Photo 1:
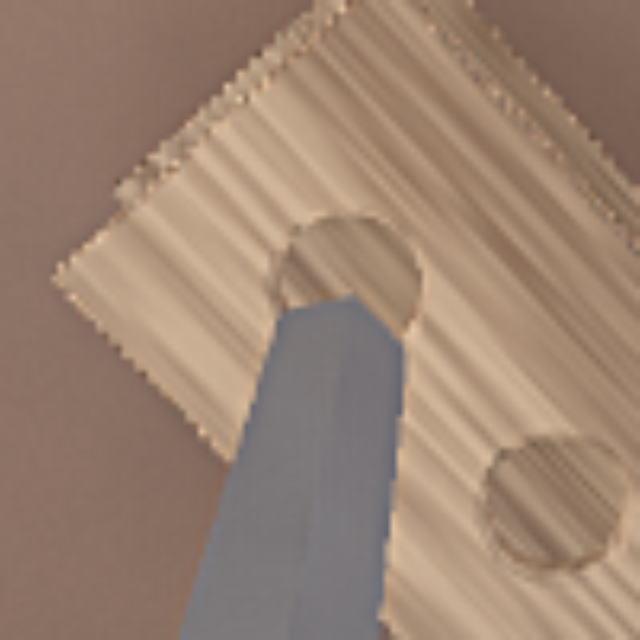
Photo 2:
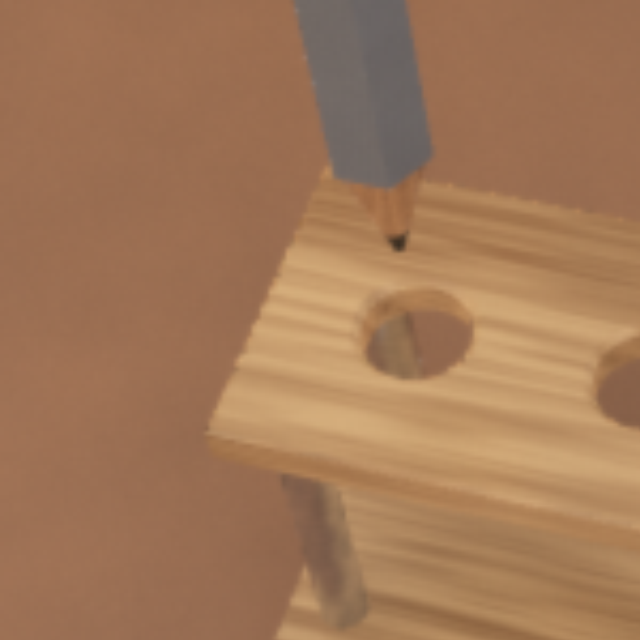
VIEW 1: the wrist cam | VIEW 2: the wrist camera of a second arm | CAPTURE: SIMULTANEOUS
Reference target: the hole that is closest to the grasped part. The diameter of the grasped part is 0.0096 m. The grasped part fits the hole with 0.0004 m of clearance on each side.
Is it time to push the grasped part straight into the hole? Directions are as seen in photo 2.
Yes. It's lined up and straight, so slide it straight in.
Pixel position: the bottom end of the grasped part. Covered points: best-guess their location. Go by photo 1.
[342, 321]
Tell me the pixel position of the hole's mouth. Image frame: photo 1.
[349, 287]
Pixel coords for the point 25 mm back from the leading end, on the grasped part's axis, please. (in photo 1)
[324, 409]
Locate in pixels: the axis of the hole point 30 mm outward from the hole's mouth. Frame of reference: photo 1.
[329, 383]
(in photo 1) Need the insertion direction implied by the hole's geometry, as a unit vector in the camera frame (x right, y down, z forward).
[-0.03, -0.27, 0.96]
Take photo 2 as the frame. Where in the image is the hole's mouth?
[415, 328]
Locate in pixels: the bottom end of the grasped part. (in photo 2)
[399, 247]
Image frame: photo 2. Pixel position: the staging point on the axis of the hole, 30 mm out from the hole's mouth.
[371, 110]
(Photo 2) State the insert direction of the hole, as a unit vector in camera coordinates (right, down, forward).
[0.03, 0.56, 0.83]
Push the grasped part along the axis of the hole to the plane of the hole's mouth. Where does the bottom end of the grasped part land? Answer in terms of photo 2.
[415, 328]
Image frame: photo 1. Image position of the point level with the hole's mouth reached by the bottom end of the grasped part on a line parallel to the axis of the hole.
[349, 287]
